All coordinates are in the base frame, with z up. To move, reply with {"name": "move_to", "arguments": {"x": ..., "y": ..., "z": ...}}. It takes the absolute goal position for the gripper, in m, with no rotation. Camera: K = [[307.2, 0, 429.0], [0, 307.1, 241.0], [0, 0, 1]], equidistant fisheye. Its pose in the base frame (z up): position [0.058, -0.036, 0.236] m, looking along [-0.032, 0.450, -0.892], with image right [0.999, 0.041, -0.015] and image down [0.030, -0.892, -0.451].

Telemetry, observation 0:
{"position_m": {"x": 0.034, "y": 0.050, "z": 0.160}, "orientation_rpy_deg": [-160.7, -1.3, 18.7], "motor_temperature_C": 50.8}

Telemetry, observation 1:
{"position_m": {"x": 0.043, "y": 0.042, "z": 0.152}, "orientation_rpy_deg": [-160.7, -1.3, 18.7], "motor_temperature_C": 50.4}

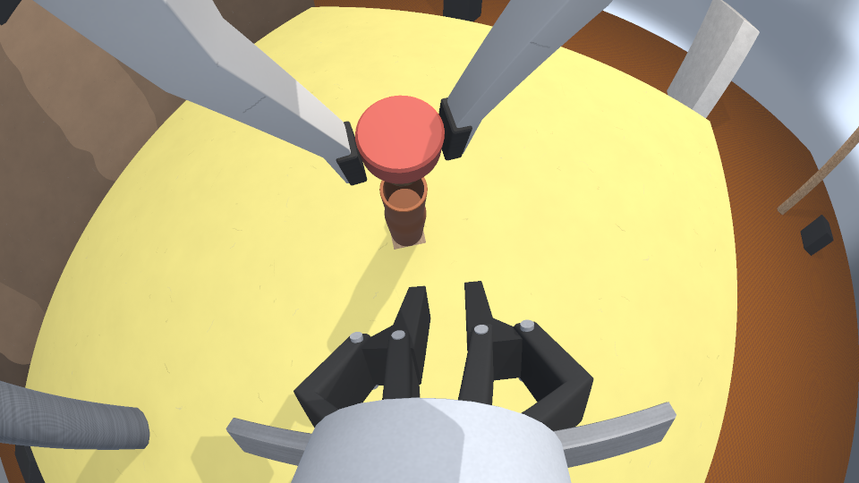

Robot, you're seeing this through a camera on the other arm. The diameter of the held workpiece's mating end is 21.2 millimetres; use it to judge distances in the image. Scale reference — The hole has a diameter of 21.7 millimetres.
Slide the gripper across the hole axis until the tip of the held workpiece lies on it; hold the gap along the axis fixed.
{"name": "move_to", "arguments": {"x": 0.043, "y": 0.042, "z": 0.152}}
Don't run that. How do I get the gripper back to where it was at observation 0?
{"name": "move_to", "arguments": {"x": 0.034, "y": 0.050, "z": 0.160}}
